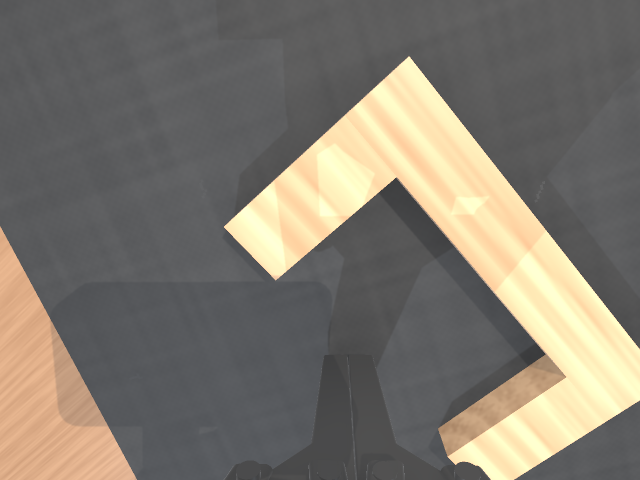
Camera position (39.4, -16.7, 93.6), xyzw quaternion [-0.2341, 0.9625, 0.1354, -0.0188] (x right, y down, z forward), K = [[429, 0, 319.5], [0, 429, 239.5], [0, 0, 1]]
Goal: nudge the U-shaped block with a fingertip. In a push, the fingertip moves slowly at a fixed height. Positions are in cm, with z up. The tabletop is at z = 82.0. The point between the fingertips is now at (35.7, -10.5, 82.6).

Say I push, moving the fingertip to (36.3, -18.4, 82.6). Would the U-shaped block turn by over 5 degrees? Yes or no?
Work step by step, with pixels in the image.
The push goes from (348, 375) to (479, 116).
In the image, it goes mostly up.
The center of mass is at (470, 281).
The push's line passes left of the center of mass.
Pushing up, left of the center of mass, turns it clockwise.
Answer: Yes
